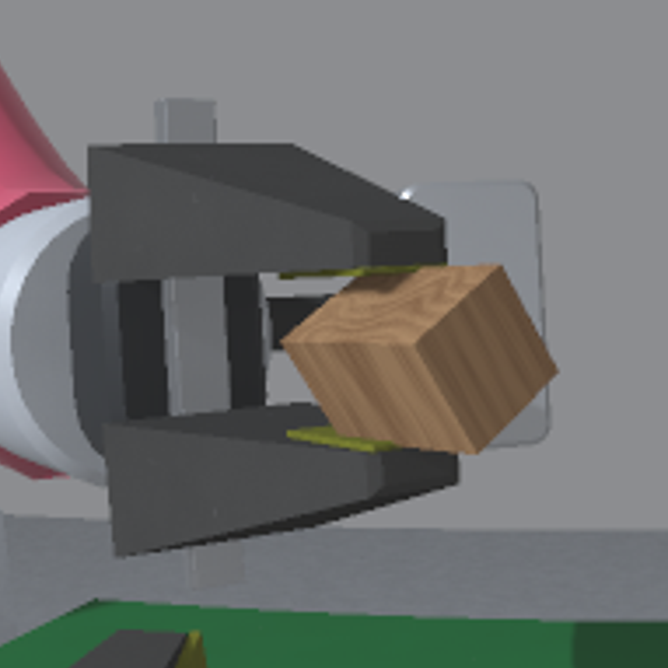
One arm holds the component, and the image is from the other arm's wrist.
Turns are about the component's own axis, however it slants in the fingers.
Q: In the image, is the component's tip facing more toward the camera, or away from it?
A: Toward
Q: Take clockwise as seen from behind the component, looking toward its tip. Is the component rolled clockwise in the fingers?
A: Yes
